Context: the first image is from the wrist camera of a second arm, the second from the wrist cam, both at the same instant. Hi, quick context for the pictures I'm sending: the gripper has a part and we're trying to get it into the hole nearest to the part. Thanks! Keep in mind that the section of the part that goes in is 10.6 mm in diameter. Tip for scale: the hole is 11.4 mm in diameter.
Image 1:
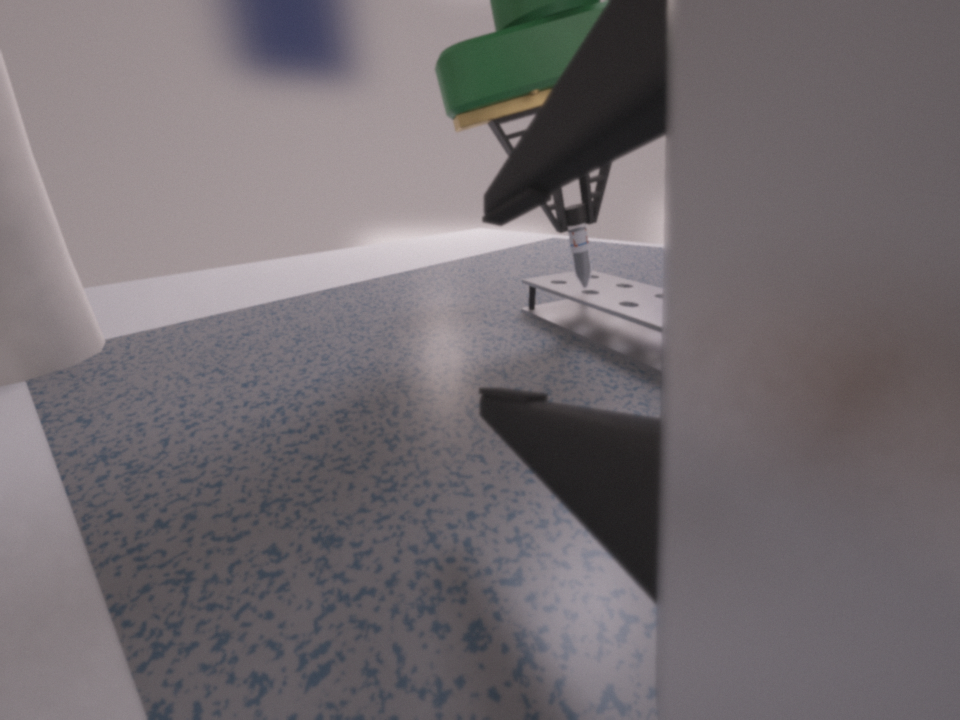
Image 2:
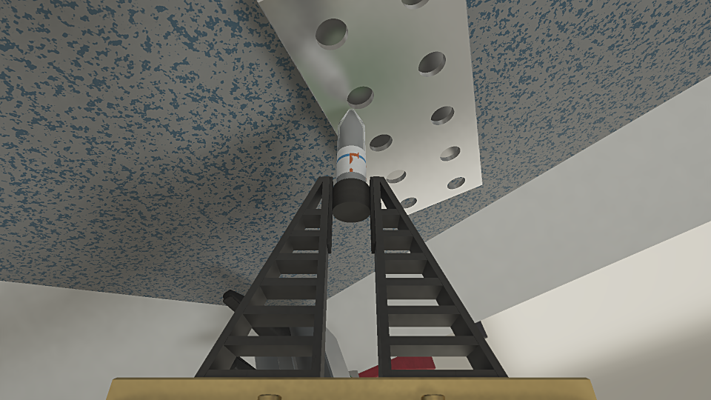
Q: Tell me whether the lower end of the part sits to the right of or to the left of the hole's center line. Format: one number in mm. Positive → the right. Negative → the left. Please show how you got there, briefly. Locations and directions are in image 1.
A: Leading end at (585, 288), hole at (590, 292)
Gap along the axis ≈ 3.6 mm
Pushed straight in, it lands at (584, 293)
Its miss has a component of 5.2 px to the left
Scale that way ≈ 1.63 px/mm
Offset = 5.2 / 1.63 = 3.2 mm
Answer: -3.2
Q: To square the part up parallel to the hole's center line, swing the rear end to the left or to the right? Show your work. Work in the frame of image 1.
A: Leading end at (585, 288)
30 mm back along its center line: (578, 240)
If it were straight, that would be at (590, 238)
The difference has a component of 11.6 px to the left
At about 1.73 px/mm, that's 11.6 / 1.73 = 6.7 mm
Its rear end leans asin(6.7 / 30) = 13° that way, so its leading end points to the right
Answer: right
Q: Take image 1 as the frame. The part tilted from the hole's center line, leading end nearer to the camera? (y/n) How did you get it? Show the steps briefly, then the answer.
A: If it were straight, the part would be seen about 76° from end-on
It's seen about 70° from end-on
Its rear end leans 76 - 70 = 6° nearer to the camera, so its leading end points further from the camera
Answer: no
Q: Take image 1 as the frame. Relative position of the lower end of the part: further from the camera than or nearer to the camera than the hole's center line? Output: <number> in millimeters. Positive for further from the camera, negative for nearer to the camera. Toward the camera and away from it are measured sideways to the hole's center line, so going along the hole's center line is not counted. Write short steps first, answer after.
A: Image 1: leading end at (585, 288), hole at (590, 292)
Image 2: leading end at (351, 110), hole at (360, 98)
Let g be the gap along the axis, d the offset away from image 1's camera, and s the offset to the right in image 1
s ≈ -3.2 mm
In image 1 it looks 2.3 mm out along the axis: 0.97 g + 0.26 d = 2.3
In image 2 it looks 3.2 mm out along the axis: 0.67 g - 0.54 d + 0.51 s = 3.2
Solving: g = 3.6 mm, d = -4.5 mm
Answer: -4.5
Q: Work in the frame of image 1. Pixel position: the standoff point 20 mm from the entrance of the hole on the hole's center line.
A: (593, 260)
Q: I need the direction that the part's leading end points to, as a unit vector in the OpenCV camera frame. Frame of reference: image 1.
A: [0.25, 0.86, 0.44]
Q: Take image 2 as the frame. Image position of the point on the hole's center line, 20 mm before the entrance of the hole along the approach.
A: (374, 132)
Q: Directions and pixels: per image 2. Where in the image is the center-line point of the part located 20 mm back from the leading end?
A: (351, 147)
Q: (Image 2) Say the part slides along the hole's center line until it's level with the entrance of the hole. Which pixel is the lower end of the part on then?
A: (349, 105)
